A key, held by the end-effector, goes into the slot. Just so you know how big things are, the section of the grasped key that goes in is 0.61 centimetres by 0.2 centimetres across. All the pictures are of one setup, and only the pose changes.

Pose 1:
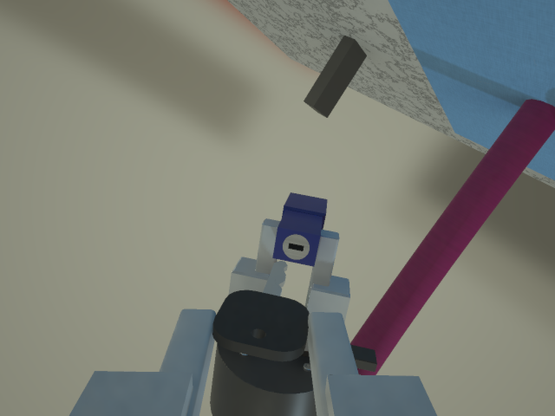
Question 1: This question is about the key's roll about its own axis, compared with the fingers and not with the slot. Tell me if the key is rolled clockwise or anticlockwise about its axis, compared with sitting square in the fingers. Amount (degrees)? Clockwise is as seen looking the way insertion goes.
clockwise, 6 degrees
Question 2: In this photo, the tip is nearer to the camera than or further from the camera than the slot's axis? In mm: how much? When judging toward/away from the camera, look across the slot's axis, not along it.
nearer, 0.2 mm
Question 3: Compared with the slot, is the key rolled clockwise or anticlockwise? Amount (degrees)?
0 degrees

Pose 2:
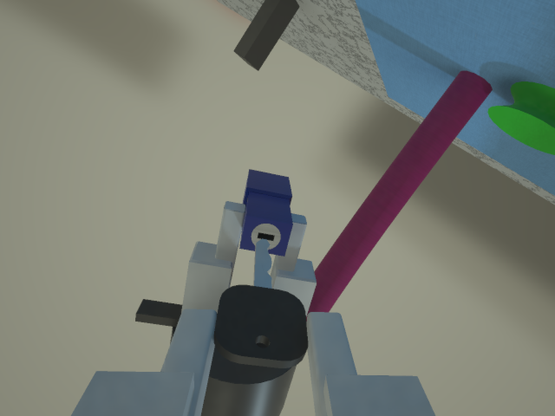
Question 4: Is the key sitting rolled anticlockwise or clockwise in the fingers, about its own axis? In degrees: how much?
clockwise, 10 degrees
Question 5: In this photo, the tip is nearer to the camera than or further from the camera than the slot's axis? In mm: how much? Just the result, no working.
nearer, 2.9 mm
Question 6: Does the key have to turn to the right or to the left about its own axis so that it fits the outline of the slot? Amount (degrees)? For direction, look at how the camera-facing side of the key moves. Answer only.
0 degrees

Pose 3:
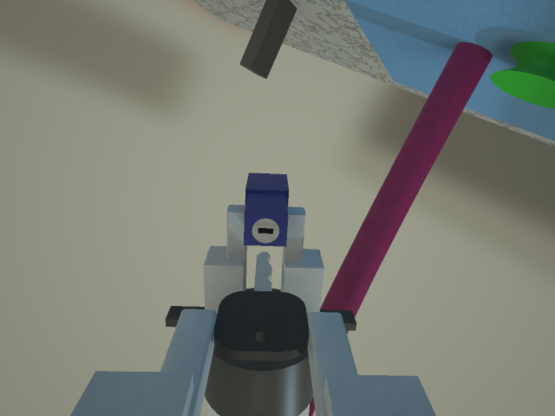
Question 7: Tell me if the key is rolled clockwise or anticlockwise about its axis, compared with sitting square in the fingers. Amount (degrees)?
0 degrees
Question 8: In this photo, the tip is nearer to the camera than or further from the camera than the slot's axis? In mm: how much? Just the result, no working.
0.0 mm
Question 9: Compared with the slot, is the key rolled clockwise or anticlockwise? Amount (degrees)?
0 degrees

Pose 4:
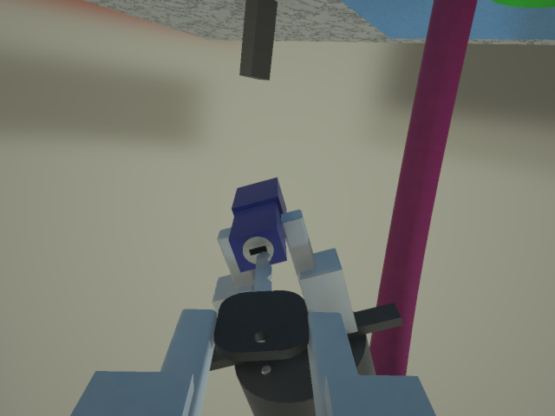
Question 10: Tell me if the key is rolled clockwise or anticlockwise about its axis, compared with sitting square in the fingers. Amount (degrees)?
anticlockwise, 5 degrees
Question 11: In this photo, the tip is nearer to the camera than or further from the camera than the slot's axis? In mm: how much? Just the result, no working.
further, 1.3 mm
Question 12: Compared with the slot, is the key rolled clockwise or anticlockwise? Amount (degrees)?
clockwise, 13 degrees

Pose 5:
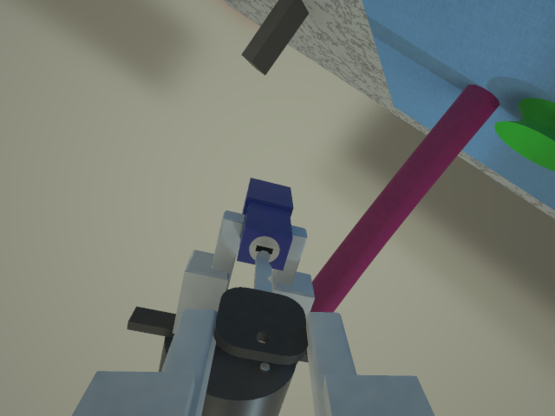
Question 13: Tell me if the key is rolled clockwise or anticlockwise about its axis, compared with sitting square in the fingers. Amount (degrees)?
clockwise, 12 degrees
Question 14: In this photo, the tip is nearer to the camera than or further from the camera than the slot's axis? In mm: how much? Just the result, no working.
nearer, 0.1 mm
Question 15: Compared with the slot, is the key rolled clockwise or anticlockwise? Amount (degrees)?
0 degrees

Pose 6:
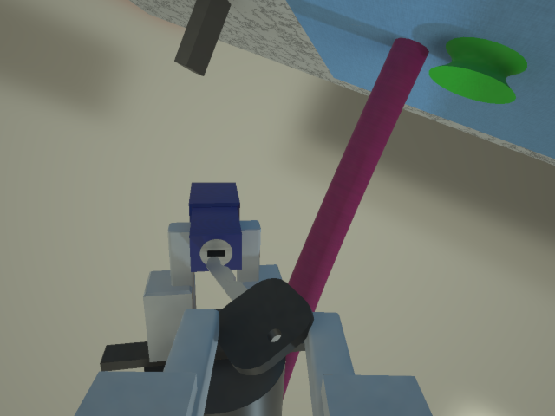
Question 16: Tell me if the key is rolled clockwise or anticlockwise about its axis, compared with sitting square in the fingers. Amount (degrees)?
anticlockwise, 25 degrees
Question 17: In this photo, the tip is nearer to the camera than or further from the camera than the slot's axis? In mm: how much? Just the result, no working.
further, 1.7 mm
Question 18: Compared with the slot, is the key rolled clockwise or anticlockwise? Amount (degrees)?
anticlockwise, 25 degrees

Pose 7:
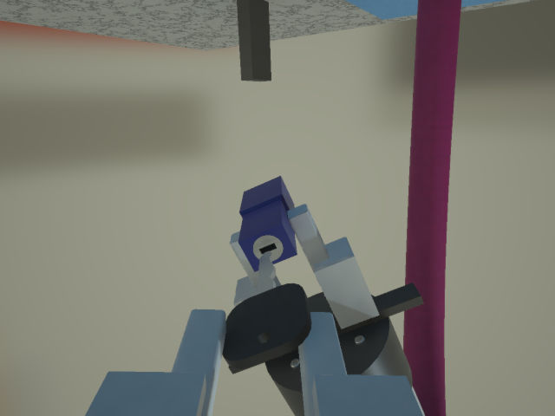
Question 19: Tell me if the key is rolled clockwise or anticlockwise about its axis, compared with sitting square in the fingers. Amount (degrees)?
anticlockwise, 27 degrees
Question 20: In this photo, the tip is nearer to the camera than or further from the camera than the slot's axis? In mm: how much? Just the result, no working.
nearer, 0.1 mm
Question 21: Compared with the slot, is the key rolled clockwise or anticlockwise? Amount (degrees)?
0 degrees
